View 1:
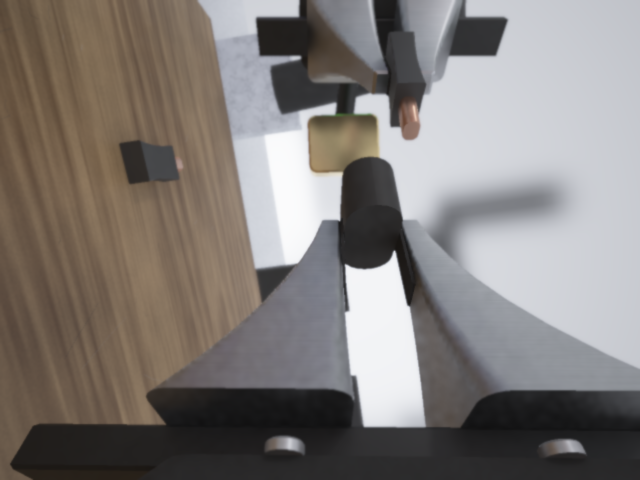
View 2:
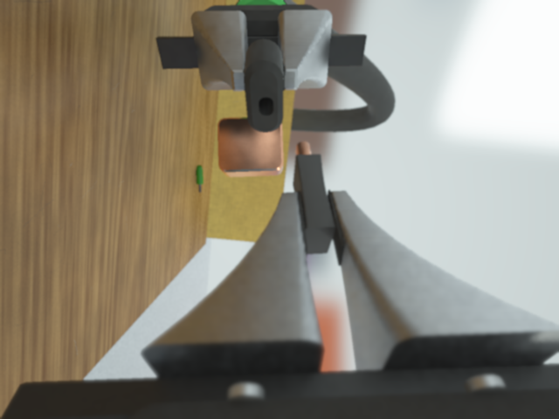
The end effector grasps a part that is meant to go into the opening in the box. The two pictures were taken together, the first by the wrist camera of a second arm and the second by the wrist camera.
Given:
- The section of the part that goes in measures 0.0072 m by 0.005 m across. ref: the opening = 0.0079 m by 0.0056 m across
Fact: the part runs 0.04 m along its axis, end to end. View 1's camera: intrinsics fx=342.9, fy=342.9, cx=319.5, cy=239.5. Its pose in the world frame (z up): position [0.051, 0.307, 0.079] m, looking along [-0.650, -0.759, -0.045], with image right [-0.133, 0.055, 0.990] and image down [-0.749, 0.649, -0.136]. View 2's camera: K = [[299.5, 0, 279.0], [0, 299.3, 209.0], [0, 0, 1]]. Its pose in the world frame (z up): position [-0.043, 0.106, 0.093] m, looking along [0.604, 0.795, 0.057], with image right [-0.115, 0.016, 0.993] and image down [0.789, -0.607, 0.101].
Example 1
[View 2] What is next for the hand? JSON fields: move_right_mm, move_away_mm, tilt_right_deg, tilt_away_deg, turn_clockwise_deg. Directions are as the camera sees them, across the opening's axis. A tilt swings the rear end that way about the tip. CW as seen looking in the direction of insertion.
{"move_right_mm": -12.7, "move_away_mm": -10.7, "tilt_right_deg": -2, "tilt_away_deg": -3, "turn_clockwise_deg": -2}
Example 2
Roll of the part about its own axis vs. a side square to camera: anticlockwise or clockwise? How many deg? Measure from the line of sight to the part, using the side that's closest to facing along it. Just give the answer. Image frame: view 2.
12 degrees clockwise
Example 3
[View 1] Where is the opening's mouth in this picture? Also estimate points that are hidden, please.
(366, 186)
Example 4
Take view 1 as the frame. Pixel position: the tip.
(411, 131)
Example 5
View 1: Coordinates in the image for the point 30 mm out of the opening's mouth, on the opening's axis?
(358, 124)
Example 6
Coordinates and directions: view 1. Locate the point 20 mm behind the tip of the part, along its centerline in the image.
(404, 90)
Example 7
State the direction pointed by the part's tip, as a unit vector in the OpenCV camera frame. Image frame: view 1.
[-0.03, 0.85, -0.53]
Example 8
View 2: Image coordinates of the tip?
(302, 148)
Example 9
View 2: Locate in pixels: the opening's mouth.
(266, 106)
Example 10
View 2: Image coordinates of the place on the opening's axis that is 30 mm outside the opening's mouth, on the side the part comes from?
(266, 160)
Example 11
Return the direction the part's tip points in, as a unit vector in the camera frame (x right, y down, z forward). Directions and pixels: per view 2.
[-0.07, -0.81, 0.58]
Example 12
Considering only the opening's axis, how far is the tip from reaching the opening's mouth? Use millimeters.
12 mm
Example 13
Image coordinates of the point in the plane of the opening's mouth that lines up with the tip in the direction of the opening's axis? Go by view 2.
(300, 128)
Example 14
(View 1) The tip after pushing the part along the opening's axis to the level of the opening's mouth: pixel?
(419, 160)
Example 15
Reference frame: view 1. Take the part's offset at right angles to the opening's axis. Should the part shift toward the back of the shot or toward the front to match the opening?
Toward the back
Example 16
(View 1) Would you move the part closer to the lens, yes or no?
No
